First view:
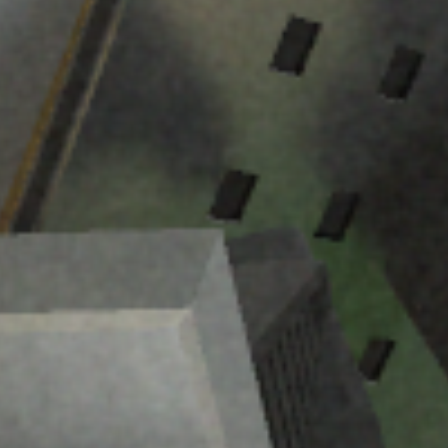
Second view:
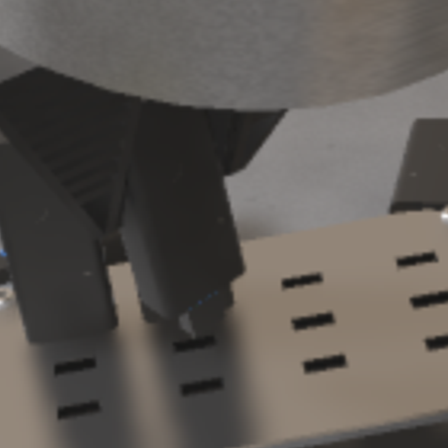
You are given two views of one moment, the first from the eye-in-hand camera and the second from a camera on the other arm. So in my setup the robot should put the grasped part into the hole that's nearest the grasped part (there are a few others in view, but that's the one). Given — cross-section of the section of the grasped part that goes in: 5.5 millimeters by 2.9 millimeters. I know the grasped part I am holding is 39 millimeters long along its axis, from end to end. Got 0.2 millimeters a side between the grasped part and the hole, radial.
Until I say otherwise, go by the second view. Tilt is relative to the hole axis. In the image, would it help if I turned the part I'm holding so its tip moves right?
No
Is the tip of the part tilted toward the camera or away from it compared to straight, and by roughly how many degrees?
Away from the camera, 8.9°
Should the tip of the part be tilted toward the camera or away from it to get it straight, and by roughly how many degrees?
Toward the camera, 8.9°
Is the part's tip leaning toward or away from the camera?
It's leaning away from the camera.
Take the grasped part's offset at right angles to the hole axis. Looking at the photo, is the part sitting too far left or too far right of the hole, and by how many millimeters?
Too far right, 1.9 mm
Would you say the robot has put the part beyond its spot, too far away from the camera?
Yes
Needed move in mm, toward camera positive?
1.0 mm
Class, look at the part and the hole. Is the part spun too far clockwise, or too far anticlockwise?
anticlockwise
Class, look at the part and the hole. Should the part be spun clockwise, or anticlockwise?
clockwise
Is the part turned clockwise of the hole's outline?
No.
